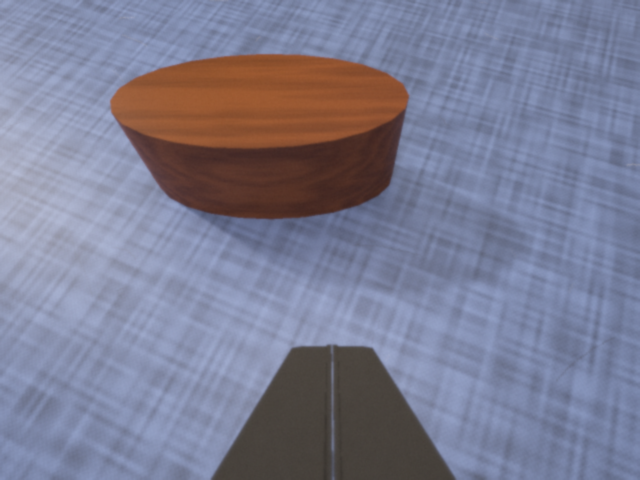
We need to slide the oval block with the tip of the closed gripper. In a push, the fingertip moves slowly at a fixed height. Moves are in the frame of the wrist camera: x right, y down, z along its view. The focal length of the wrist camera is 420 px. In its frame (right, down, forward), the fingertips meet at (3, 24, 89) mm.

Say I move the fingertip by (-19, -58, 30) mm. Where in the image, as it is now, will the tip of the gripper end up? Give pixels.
(263, 121)

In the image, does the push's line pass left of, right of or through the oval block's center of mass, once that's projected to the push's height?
Through it

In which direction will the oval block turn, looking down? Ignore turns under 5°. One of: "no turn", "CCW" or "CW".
no turn
